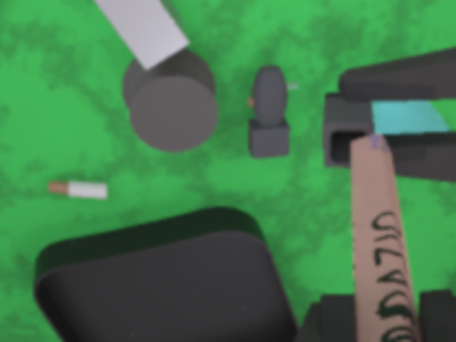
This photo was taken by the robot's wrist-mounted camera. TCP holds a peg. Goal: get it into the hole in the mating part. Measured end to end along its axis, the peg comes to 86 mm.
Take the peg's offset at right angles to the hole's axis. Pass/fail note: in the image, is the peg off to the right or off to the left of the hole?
Off to the right

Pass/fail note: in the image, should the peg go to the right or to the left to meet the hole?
To the left

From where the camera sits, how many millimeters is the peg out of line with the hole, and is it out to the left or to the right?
5.8 mm, to the right

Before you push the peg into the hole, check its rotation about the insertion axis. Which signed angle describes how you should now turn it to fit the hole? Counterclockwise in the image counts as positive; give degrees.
-20°

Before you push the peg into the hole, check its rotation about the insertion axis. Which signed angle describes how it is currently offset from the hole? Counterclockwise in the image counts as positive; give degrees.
+20°

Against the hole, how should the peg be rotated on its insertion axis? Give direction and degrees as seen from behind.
Clockwise 20°
